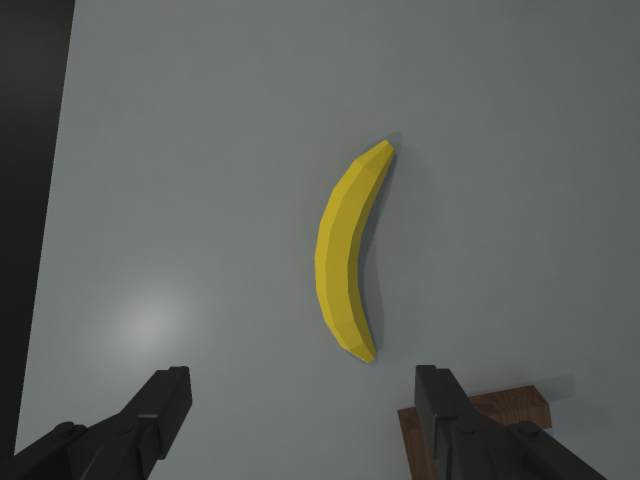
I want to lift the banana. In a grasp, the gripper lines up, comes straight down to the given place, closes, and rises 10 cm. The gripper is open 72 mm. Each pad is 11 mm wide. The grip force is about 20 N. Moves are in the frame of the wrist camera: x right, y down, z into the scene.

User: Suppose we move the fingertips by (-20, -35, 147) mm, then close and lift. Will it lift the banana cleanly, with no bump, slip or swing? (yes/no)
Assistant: no

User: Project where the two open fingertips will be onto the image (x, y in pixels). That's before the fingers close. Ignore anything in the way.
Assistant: (226, 258) and (336, 257)

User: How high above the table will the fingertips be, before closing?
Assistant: 13 mm
